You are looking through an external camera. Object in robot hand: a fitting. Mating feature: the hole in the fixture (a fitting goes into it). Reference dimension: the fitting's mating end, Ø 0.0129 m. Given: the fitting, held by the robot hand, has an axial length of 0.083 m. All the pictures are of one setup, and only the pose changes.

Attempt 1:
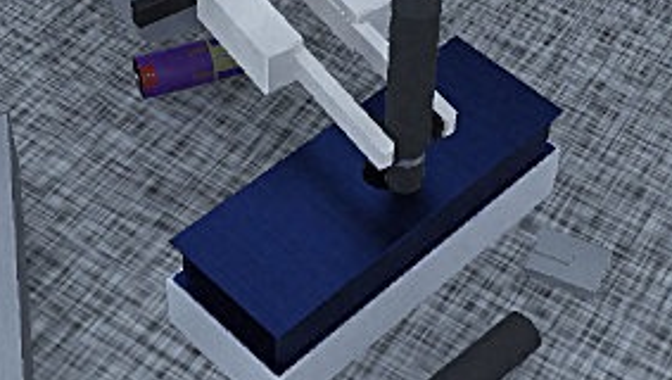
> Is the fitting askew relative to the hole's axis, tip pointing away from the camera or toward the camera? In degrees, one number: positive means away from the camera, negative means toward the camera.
-2
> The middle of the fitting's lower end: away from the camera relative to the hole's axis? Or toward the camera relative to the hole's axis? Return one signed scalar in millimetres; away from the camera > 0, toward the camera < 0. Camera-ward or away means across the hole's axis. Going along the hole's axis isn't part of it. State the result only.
-3.0
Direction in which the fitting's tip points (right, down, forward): [-0.03, 0.73, 0.68]

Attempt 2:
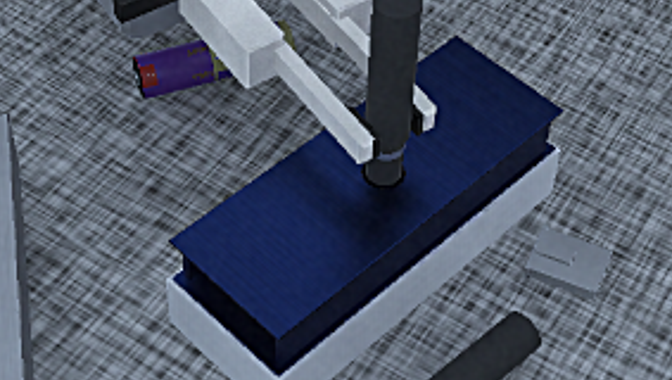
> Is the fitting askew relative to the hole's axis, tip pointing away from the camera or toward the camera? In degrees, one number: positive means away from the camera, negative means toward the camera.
0
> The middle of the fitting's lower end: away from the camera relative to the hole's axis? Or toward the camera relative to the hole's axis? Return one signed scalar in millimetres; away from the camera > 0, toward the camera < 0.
0.0
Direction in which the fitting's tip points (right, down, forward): [-0.05, 0.71, 0.71]

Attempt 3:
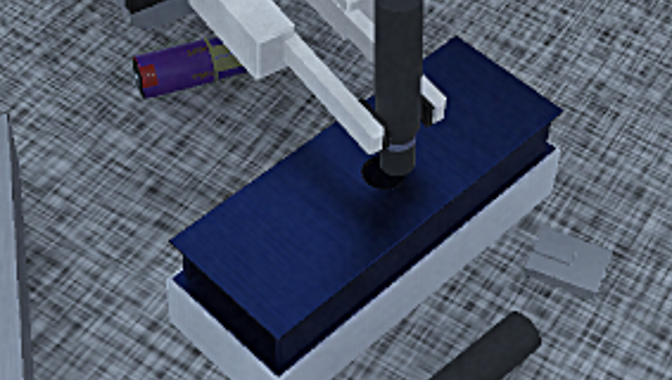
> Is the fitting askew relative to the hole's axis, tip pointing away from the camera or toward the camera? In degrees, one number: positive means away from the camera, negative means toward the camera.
1
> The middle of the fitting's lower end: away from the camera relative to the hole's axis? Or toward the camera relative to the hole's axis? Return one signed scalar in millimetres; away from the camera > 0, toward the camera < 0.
4.6
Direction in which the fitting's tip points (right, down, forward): [0.00, 0.69, 0.72]

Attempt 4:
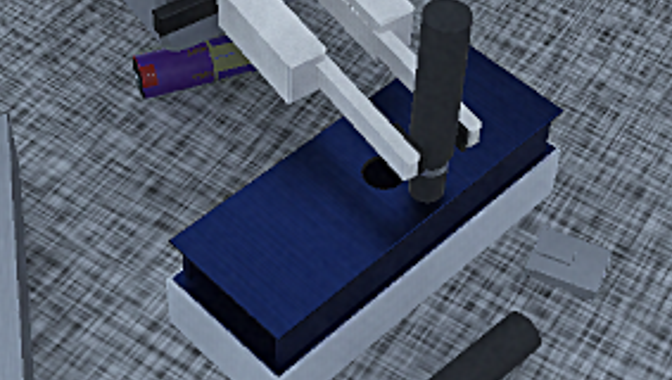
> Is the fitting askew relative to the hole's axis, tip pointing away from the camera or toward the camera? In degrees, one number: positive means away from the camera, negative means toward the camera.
-1
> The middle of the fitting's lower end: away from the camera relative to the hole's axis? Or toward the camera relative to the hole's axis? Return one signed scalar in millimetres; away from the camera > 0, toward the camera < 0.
-5.7
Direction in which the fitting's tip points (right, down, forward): [-0.06, 0.72, 0.69]

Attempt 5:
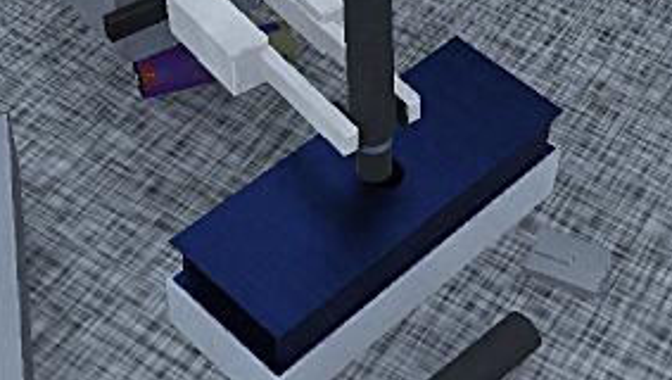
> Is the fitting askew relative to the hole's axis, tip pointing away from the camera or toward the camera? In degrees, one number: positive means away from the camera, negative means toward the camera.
-5
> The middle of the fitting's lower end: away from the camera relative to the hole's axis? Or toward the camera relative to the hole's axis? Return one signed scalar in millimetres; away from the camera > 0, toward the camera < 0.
0.0
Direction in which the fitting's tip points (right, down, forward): [0.03, 0.77, 0.63]

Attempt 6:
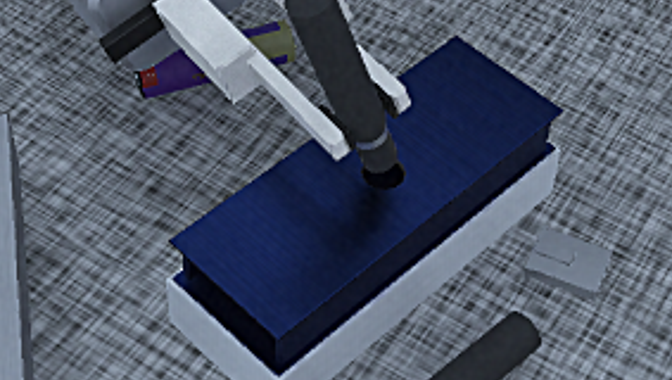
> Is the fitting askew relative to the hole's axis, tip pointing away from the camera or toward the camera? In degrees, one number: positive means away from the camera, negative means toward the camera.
5
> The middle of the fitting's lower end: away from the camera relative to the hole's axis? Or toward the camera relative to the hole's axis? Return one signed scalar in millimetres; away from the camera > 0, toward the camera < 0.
-2.4
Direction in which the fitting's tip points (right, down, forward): [0.26, 0.64, 0.72]

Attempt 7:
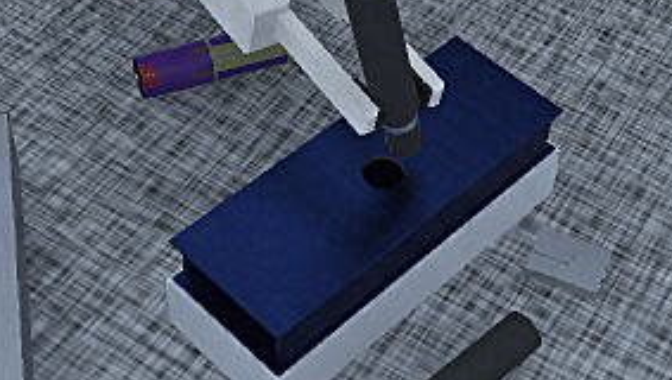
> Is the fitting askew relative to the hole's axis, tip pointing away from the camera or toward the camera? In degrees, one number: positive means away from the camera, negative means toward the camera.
5
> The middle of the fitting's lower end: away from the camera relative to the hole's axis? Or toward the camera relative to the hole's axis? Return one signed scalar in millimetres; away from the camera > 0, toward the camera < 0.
6.0
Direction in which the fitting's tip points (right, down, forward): [0.16, 0.65, 0.74]

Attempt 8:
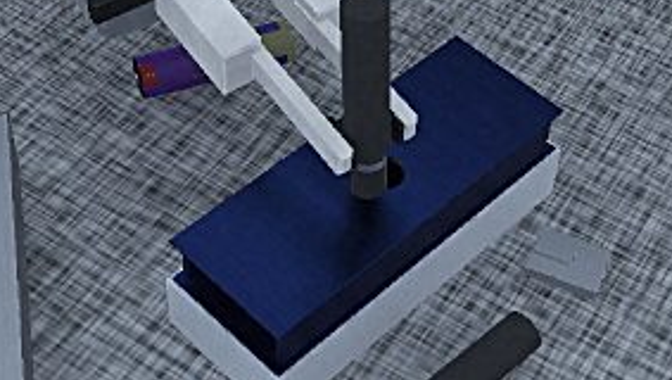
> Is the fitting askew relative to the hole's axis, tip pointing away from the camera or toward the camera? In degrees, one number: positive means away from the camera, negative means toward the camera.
-2
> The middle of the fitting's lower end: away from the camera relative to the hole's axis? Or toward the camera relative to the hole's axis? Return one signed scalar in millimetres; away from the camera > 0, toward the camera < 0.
-11.0
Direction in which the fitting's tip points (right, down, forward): [0.00, 0.73, 0.68]
